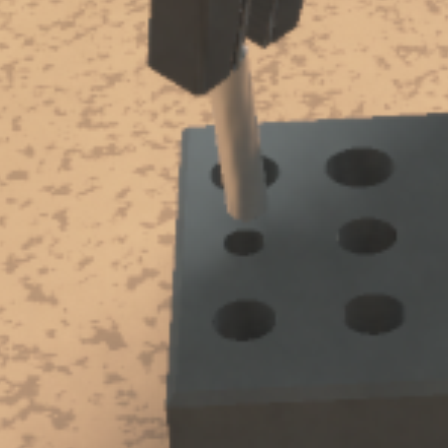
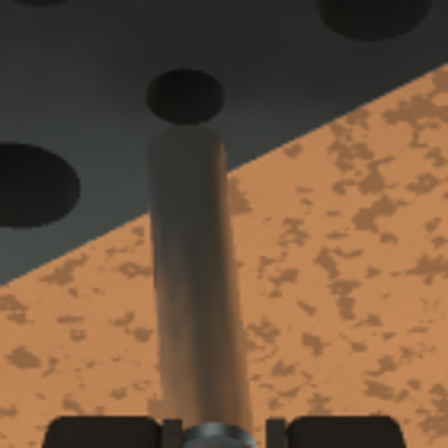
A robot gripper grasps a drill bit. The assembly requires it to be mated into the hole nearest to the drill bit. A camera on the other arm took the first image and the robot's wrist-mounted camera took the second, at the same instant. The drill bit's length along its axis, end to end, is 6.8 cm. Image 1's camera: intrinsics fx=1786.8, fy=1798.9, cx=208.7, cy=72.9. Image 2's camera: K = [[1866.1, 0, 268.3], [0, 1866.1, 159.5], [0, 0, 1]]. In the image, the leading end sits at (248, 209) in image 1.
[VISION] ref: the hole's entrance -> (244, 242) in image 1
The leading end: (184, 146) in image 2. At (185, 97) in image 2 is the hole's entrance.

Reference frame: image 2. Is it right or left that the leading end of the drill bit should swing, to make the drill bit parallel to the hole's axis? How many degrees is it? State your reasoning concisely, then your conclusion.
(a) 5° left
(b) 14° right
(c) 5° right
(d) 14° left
Leading end at (184, 146)
20 mm back along its center line: (201, 339)
If it were straight, that would be at (180, 340)
The difference has a component of 20.8 px right
At about 13.18 px/mm, that's 20.8 / 13.18 = 1.6 mm
Its tail end leans asin(1.6 / 20) = 5° that way, so its leading end points left
Answer: c
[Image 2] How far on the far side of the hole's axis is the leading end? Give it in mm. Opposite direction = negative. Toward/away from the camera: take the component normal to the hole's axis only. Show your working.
Image 2: leading end at (184, 146), hole at (185, 97)
Image 1: leading end at (248, 209), hole at (244, 242)
Let g be the gap along the axis, d the offset away from image 2's camera, and s the offset to the right in image 2
s ≈ 0.0 mm
In image 2 it looks 4.0 mm out along the axis: 0.72 g + 0.69 d = 4.0
In image 1 it looks 1.0 mm across the axis (right is positive): -0.75 d - 0.66 s = 1.0
Solving: g = 6.8 mm, d = -1.3 mm
Answer: -1.3
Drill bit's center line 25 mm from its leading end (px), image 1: (229, 79)
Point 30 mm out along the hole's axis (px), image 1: (231, 81)
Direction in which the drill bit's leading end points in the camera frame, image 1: [0.13, 0.82, 0.56]
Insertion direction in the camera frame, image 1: [0.08, 0.85, 0.51]
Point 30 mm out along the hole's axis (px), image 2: (179, 384)
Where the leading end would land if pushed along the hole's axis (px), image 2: (185, 86)
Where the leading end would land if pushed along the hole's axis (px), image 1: (251, 245)
